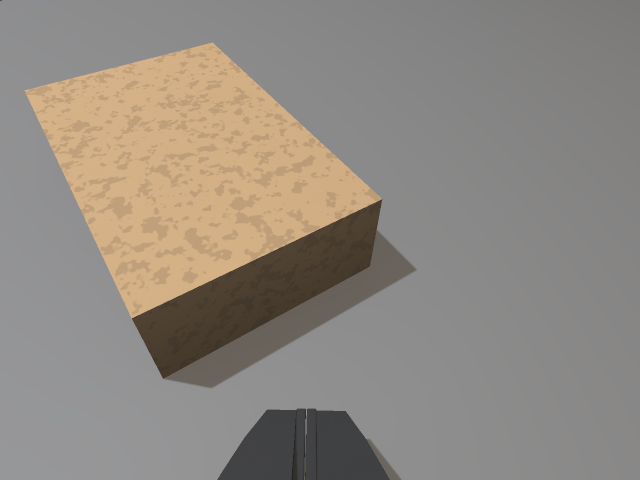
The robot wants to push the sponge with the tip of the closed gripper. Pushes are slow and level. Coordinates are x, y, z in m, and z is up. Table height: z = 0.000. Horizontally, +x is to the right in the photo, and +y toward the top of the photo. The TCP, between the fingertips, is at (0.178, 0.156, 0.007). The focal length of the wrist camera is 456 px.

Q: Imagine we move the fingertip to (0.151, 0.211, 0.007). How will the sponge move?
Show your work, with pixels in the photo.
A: The push goes from (305, 437) to (221, 248).
In the photo, it goes mostly up.
The center of mass is at (192, 176). Projected to the push's height, it's at (196, 193).
The push's line passes through the center of mass.
Pushing up, through the center of mass, slides it with almost no turn.
Answer: It slides along with almost no turn.

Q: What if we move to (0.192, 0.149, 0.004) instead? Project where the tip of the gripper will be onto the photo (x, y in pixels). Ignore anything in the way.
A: (369, 474)

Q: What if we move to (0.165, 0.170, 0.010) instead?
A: (252, 370)
